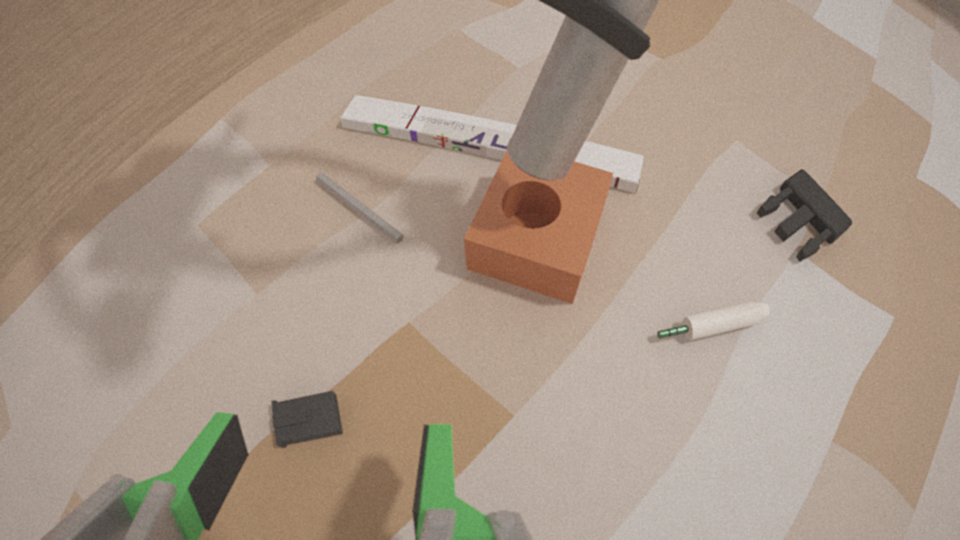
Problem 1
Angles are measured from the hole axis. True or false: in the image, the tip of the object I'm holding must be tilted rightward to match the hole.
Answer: True
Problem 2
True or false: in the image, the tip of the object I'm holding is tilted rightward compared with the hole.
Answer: False
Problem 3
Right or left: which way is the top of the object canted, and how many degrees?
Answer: Right, 17.7 degrees
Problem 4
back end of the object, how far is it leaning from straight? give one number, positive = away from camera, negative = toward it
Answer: +17.1°
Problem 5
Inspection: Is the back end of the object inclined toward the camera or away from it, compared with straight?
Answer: The back end is inclined 17.1° away from the camera.
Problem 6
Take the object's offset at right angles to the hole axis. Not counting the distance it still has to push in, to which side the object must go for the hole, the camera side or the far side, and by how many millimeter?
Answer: To the far side, 1.8 mm.
